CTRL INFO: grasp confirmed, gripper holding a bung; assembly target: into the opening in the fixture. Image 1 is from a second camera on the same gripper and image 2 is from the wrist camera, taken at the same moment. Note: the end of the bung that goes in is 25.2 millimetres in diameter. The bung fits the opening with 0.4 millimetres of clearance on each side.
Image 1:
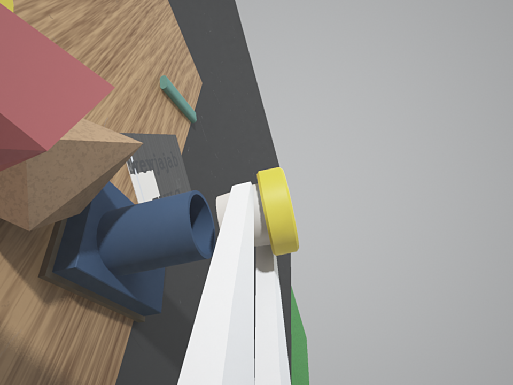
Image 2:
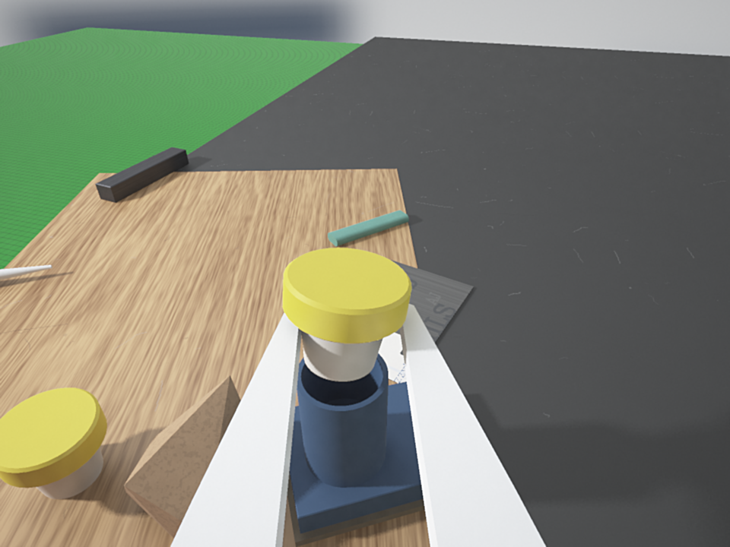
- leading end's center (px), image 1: (222, 222)
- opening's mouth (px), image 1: (202, 224)
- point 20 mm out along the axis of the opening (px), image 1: (247, 214)
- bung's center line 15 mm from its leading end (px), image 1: (258, 215)
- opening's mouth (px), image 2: (342, 373)
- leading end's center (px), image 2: (339, 356)
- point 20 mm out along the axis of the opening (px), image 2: (340, 325)
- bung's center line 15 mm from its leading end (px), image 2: (344, 316)
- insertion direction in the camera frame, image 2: [0.00, 0.81, 0.58]
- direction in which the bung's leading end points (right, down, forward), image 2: [-0.11, 0.87, 0.49]
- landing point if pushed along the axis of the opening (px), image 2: (340, 378)
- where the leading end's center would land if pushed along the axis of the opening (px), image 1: (201, 226)
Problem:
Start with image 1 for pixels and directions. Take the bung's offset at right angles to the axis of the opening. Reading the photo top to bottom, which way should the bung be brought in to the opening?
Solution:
Toward the top
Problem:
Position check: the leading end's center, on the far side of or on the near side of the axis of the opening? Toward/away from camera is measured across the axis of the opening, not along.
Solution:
near side
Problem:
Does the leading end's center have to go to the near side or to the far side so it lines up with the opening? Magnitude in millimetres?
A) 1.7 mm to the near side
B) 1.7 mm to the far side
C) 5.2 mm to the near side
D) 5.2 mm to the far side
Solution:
B
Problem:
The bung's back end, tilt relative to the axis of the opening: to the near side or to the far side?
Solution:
far side
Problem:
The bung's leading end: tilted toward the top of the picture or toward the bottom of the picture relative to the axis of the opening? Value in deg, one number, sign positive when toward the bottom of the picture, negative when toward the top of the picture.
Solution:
-1
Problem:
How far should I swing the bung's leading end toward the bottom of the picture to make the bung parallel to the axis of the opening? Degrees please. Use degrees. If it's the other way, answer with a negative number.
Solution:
1
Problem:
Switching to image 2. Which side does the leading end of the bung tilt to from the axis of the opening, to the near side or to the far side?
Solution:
near side
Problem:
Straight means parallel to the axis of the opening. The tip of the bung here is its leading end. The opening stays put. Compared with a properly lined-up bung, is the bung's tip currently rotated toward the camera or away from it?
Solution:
The tip is rotated 6° toward the camera.
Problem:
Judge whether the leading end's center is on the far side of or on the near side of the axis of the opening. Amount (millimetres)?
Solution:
2.0 mm to the near side
